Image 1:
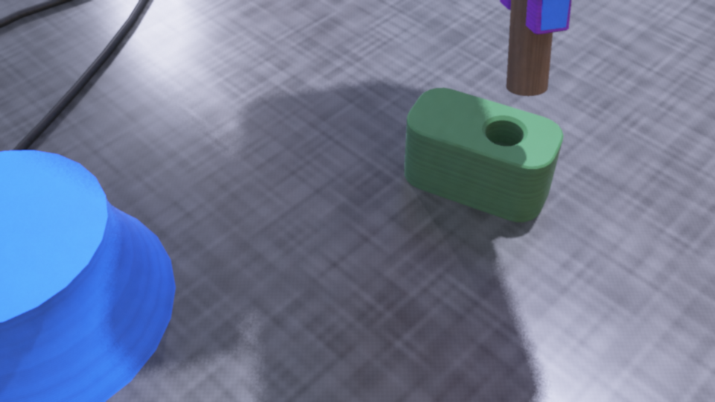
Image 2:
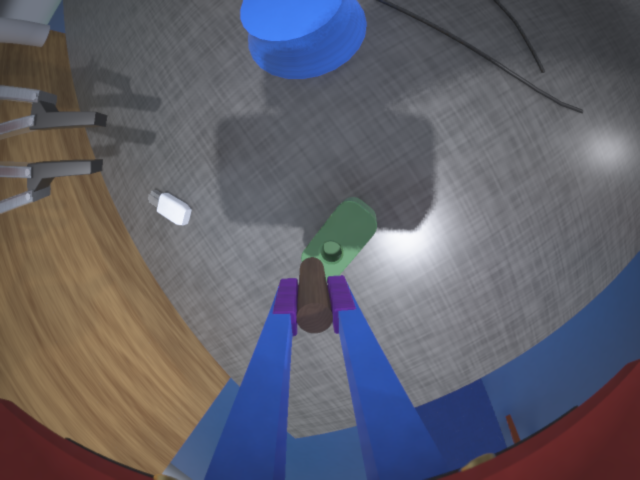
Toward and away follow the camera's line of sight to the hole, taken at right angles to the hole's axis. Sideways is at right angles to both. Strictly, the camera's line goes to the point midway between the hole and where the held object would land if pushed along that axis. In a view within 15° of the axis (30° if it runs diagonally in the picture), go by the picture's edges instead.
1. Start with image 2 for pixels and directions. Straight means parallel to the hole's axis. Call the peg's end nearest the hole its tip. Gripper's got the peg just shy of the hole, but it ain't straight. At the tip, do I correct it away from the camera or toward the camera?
Toward

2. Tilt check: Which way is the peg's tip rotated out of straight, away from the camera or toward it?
The tip is rotated 7° away from the camera.

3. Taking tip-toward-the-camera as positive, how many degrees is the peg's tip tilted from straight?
-7 degrees

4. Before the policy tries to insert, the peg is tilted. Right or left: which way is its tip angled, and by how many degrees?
Left, 12 degrees

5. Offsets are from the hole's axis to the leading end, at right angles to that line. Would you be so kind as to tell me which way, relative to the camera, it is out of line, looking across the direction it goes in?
Away from the camera

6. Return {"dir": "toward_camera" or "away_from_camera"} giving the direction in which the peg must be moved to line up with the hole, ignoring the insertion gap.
{"dir": "toward_camera"}

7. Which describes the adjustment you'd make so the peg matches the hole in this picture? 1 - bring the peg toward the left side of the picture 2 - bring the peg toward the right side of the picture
2

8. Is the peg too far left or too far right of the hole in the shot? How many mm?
Left, 5 mm
